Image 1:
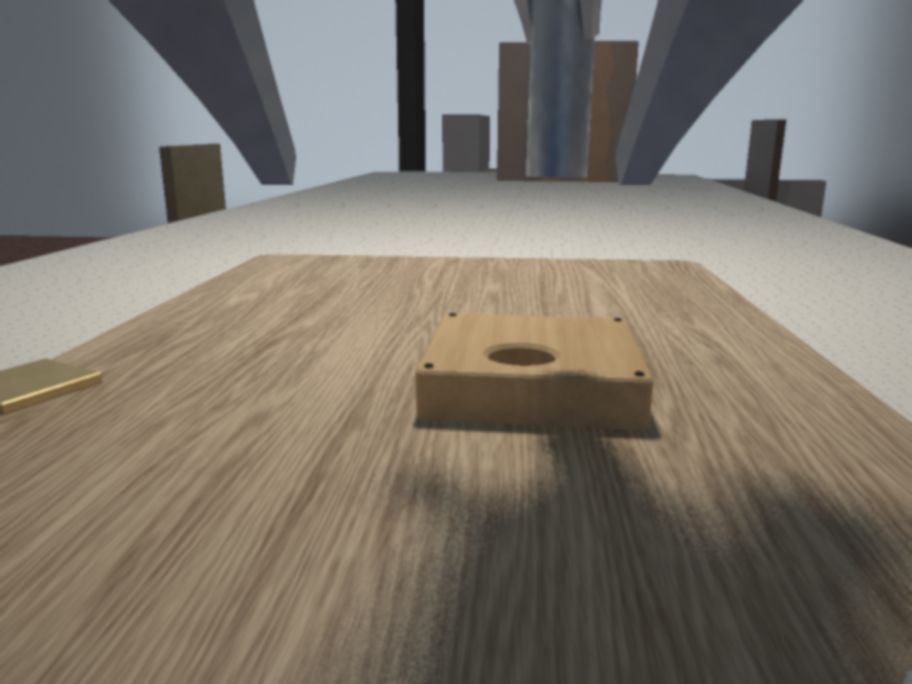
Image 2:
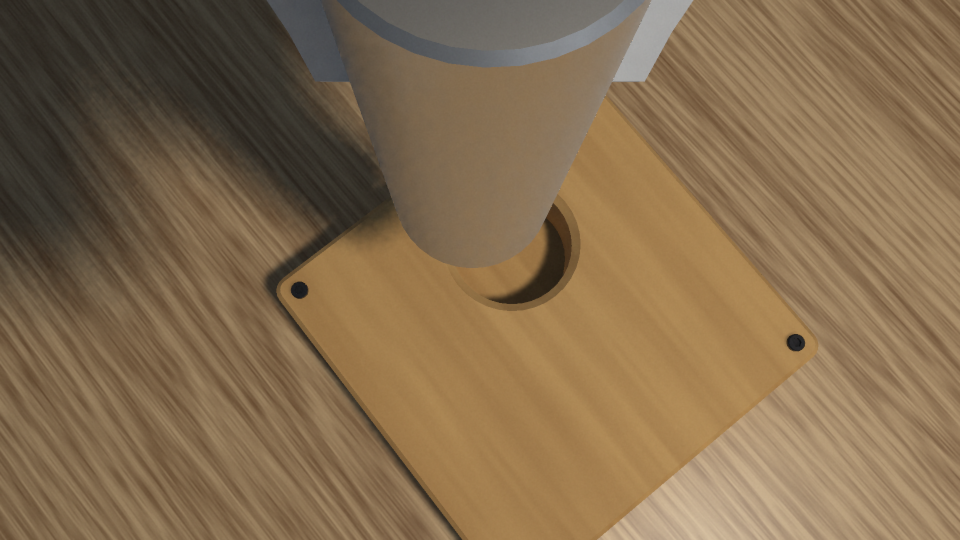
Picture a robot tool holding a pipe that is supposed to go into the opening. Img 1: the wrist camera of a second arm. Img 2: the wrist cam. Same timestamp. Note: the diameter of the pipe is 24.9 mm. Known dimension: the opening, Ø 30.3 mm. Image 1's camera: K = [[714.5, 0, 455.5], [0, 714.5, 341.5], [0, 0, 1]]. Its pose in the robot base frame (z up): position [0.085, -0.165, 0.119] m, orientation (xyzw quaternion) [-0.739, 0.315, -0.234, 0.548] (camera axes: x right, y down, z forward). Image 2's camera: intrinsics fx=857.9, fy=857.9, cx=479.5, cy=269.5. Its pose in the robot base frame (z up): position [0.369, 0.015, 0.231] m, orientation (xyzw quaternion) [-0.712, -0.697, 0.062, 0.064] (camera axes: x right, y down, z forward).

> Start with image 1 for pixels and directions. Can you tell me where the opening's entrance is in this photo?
(521, 353)

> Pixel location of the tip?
(556, 176)

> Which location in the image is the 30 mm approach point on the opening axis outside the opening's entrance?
(523, 287)

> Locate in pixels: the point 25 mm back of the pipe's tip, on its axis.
(559, 113)

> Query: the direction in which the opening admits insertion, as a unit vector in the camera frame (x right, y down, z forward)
[0.00, 0.96, 0.29]

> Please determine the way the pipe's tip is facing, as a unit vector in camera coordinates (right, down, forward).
[-0.01, 0.97, 0.25]

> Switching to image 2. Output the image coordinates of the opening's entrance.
(511, 242)

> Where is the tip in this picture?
(472, 190)

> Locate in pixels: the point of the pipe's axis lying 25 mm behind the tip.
(474, 146)

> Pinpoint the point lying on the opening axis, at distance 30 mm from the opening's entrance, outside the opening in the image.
(516, 213)

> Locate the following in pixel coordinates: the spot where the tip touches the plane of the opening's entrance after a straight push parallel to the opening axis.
(474, 274)

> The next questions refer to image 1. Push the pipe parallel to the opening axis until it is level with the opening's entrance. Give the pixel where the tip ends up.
(549, 354)

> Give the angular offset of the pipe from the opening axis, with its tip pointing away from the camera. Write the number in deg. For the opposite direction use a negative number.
-2

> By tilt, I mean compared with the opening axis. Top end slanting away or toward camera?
away

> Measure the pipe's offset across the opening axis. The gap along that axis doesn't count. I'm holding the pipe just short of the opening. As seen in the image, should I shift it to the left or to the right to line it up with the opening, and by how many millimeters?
To the left, 12 mm

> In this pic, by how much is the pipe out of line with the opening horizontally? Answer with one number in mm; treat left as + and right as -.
-12 mm

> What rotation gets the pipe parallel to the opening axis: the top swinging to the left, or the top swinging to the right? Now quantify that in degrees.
0°

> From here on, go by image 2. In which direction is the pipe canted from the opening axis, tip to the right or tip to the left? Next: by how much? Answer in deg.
1° left

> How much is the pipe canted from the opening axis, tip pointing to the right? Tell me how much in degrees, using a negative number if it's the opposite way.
-1
